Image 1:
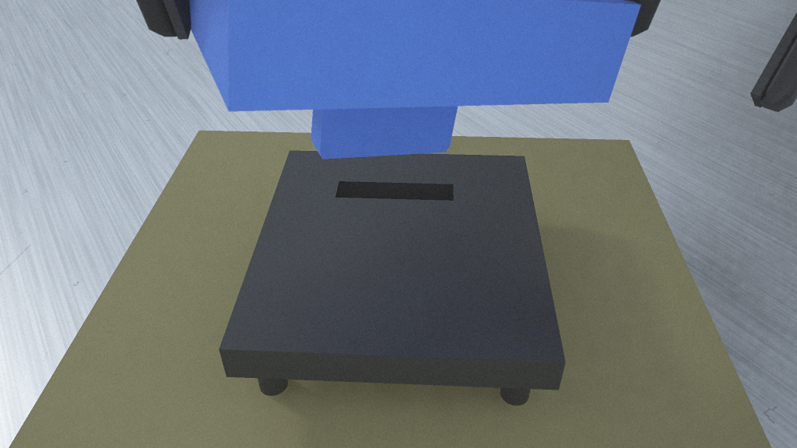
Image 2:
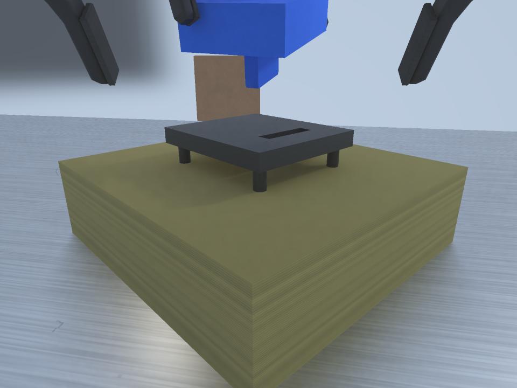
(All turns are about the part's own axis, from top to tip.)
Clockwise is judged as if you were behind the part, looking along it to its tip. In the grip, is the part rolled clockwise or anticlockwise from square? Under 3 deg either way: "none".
Anticlockwise
